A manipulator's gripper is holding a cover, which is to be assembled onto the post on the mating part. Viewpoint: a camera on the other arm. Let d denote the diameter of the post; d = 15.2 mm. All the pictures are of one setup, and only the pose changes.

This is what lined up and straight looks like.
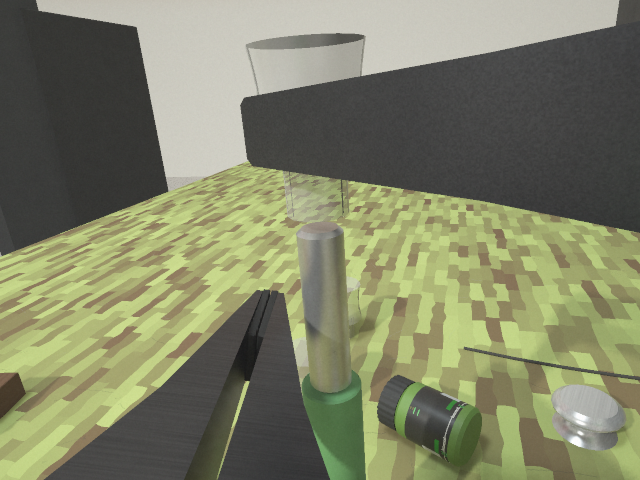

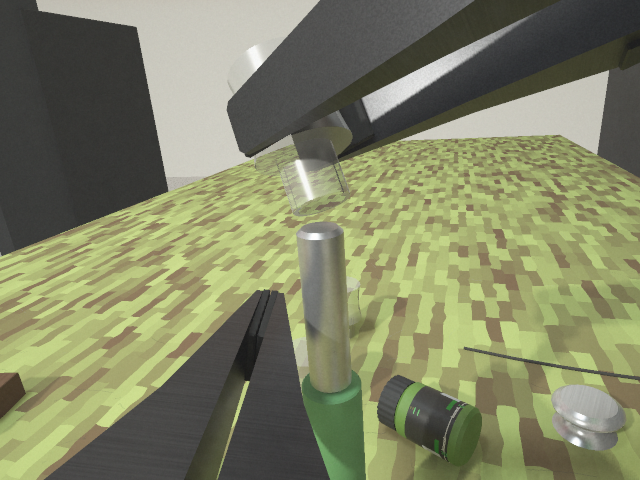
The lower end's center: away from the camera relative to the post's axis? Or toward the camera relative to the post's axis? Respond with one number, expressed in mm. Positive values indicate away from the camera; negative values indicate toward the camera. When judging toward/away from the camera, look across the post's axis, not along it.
2.6
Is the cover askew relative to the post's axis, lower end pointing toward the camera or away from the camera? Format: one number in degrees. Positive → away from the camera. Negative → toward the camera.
-29
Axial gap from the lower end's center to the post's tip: 6.5 mm

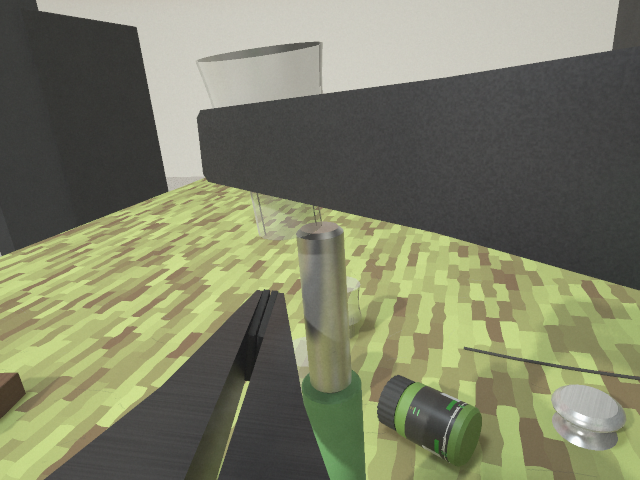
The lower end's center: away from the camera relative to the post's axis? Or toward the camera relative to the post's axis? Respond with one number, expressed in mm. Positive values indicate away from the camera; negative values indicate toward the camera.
-5.9
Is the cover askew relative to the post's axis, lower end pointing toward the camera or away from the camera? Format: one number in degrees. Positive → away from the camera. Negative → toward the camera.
2
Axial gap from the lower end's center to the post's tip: 2.3 mm

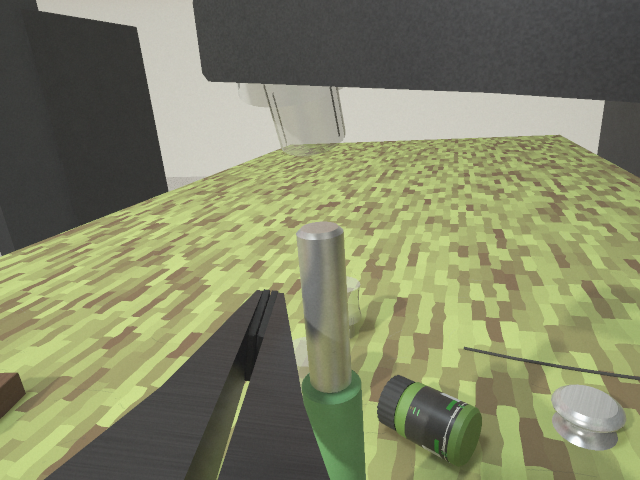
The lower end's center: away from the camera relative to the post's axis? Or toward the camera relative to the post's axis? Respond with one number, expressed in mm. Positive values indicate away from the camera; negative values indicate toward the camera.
-1.6
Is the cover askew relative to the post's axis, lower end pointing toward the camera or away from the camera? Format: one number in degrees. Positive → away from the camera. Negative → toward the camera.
22
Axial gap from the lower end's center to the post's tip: 27.7 mm

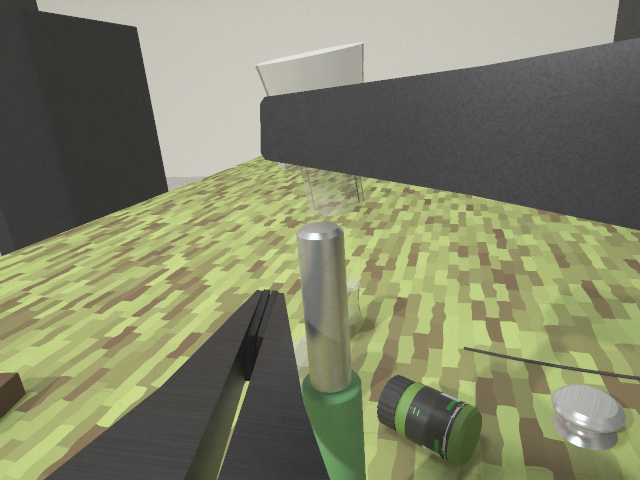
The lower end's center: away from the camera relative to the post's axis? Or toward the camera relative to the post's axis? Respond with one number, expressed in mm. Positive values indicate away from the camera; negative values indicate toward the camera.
15.1
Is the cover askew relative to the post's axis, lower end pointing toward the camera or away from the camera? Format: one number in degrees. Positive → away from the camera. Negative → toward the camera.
6
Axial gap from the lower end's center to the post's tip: 2.9 mm

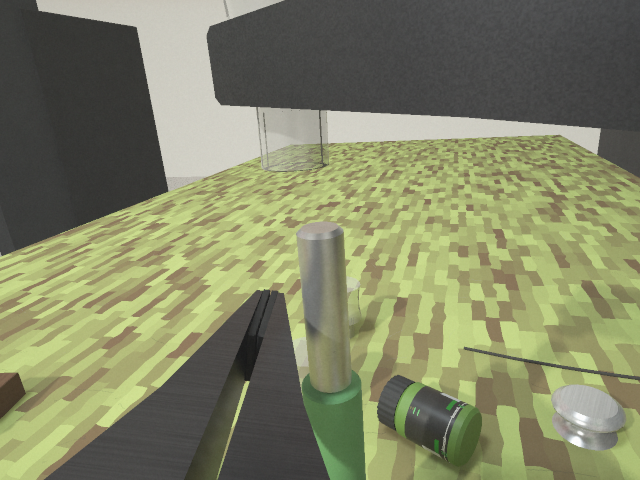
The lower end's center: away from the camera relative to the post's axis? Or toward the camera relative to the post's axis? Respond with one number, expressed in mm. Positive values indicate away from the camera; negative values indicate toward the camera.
-5.6
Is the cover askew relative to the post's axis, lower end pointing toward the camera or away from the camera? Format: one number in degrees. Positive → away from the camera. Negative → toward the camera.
-2
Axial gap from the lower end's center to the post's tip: 20.6 mm
